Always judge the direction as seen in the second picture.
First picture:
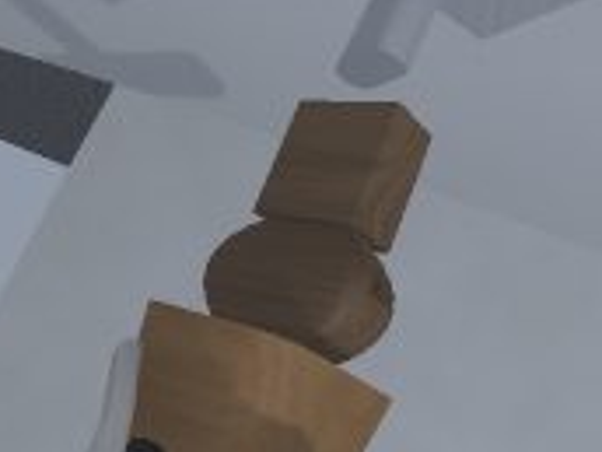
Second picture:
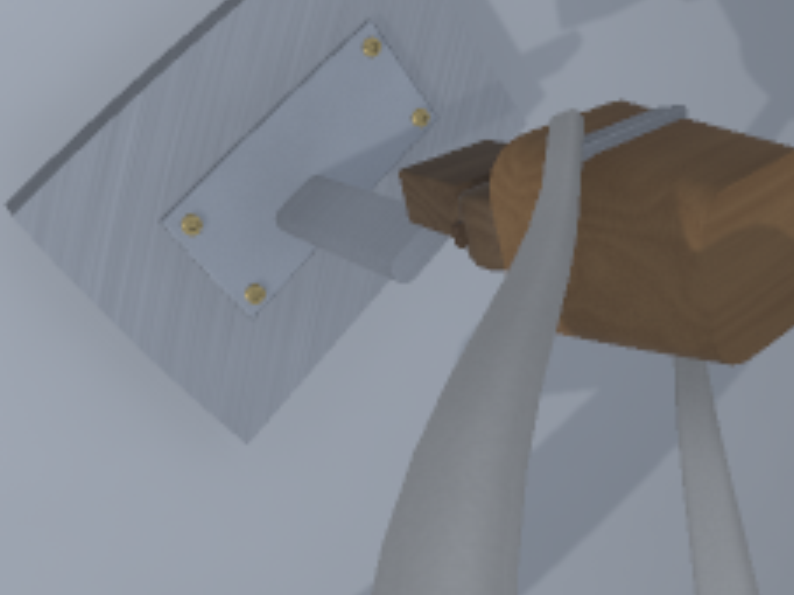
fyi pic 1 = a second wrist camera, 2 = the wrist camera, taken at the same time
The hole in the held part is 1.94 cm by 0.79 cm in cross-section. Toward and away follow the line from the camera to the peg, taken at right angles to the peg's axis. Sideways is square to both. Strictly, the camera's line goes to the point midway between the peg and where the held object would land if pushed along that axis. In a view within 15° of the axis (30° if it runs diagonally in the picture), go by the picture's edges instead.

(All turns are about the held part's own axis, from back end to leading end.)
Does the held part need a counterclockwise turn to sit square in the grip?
yes
